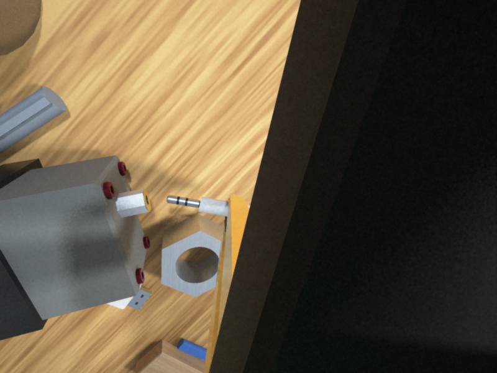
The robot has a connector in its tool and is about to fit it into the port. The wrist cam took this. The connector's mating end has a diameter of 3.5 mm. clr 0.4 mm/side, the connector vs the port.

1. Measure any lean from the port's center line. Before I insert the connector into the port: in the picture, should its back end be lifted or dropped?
Lifted
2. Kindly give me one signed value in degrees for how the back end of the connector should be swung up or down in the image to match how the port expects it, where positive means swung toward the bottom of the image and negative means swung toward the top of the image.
-21.9°
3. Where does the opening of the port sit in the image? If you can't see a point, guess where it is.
x=147, y=200
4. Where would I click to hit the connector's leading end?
x=167, y=198
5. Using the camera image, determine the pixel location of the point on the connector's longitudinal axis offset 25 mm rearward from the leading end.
x=225, y=208
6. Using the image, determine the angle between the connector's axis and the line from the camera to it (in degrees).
82.4°
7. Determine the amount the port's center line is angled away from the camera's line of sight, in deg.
79.1°
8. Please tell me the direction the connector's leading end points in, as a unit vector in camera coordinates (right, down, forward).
[-0.97, -0.18, -0.15]
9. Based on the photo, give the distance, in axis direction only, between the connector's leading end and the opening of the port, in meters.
0.0086 m
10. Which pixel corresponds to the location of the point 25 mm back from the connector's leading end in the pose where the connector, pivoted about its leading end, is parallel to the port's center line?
x=224, y=186
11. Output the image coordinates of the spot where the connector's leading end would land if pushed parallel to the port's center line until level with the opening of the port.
x=146, y=202
